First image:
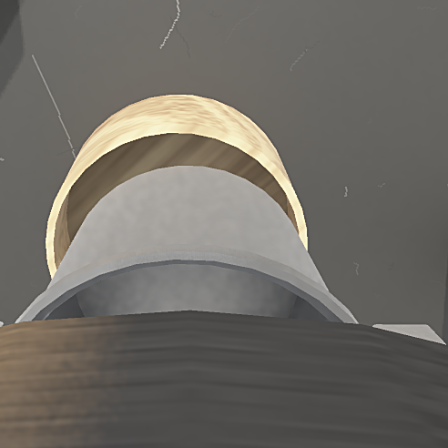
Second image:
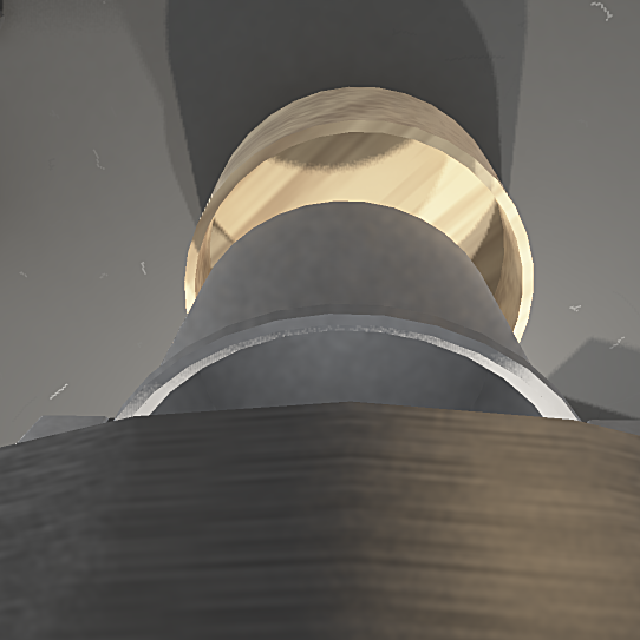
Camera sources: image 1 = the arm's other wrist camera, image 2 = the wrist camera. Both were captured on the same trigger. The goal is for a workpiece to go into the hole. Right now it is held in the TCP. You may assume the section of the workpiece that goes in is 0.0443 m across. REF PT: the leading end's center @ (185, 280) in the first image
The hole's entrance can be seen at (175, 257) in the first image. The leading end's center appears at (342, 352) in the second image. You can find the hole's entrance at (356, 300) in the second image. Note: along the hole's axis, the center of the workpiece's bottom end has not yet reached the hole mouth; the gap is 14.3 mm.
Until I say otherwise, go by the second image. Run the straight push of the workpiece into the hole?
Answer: Yes. It's lined up and straight, so push it straight in.
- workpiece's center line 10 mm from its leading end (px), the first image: (185, 307)
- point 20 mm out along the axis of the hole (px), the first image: (173, 304)
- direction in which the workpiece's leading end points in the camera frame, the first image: [0.06, -0.53, 0.85]
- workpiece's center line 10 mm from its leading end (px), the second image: (342, 386)
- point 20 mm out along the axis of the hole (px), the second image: (358, 359)
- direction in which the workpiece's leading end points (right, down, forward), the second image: [0.05, -0.54, 0.84]
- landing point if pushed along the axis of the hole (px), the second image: (342, 311)
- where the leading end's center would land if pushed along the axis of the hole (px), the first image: (185, 249)
